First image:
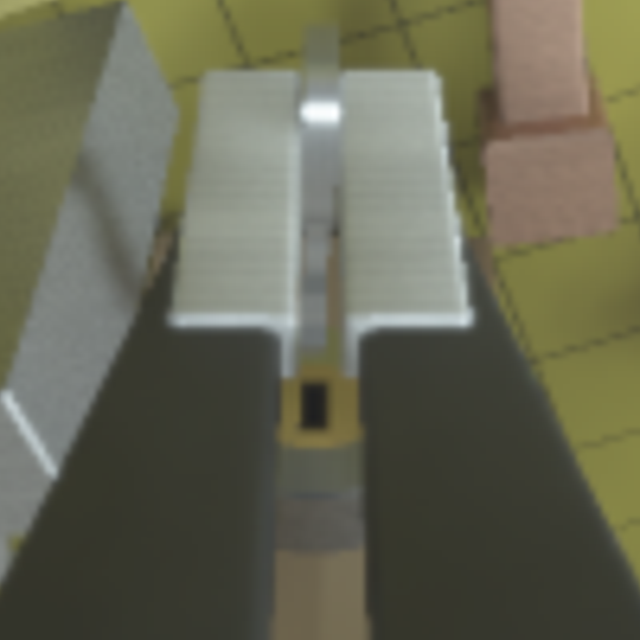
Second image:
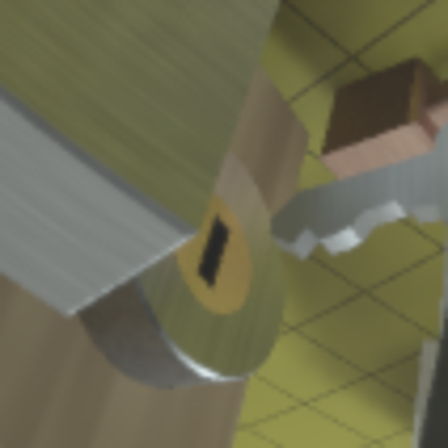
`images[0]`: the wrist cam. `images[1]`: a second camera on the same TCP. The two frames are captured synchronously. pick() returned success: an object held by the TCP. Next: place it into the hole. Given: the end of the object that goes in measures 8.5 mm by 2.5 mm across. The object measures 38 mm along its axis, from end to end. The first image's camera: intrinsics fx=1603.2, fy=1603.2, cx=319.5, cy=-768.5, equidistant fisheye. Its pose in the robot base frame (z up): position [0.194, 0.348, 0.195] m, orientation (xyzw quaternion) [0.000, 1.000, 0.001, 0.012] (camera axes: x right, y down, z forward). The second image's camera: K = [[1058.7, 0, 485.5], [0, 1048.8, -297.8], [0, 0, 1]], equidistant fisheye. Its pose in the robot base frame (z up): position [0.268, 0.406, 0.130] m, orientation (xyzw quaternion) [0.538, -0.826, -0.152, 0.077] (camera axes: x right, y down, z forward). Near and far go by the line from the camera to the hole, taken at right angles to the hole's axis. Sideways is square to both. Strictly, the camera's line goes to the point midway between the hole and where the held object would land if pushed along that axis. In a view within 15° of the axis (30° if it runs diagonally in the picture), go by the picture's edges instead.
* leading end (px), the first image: (312, 348)
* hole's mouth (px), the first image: (314, 405)
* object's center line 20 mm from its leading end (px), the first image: (317, 194)
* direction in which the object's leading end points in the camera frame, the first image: [-0.03, 1.00, -0.09]
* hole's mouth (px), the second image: (213, 251)
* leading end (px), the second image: (276, 232)
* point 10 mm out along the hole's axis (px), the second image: (290, 235)
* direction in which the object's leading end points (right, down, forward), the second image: [-0.92, 0.38, 0.08]
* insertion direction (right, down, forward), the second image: [-0.91, 0.38, 0.17]
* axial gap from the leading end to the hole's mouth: 8.2 mm
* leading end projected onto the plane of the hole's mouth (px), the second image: (213, 245)
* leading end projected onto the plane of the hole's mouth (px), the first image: (312, 401)

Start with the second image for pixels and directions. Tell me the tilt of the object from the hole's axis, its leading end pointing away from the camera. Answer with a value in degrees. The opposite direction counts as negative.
-4.8

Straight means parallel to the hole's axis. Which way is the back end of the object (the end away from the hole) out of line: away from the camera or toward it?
Away from the camera

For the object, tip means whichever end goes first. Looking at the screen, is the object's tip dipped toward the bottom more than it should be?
Yes
